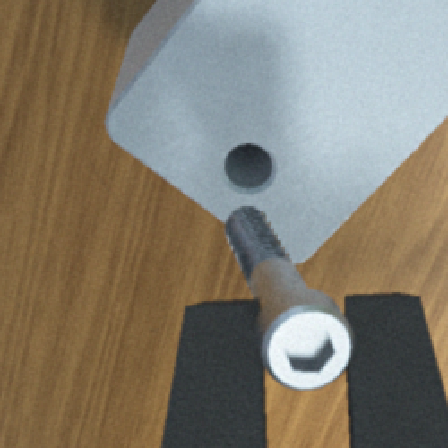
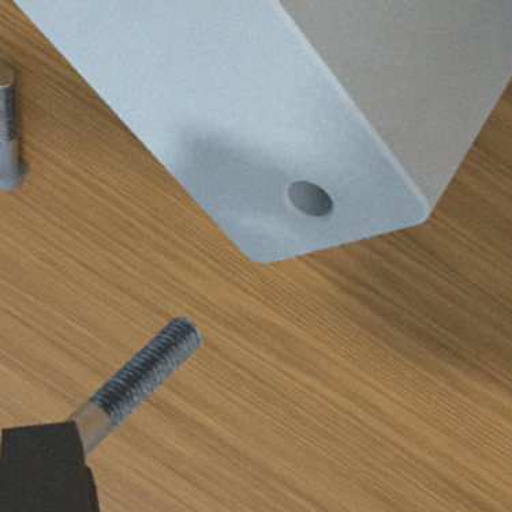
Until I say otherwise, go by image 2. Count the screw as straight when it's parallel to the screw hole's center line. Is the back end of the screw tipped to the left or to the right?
left
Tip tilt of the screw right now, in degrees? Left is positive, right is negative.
-11.7°
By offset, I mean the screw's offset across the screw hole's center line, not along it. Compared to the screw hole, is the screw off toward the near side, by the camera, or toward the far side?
Toward the far side, 0.7 mm.
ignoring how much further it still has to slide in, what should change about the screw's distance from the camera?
make it closer
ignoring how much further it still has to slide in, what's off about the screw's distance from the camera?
it's too far
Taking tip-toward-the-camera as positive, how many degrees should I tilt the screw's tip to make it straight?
7.9 degrees
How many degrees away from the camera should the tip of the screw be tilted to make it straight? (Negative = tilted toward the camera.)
-7.9°
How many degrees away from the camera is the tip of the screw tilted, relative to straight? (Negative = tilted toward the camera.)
7.9°
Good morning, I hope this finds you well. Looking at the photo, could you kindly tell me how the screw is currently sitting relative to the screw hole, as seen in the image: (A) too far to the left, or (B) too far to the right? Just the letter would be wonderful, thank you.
A
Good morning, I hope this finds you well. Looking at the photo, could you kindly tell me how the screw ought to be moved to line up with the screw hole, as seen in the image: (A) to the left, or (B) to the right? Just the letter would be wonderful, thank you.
B
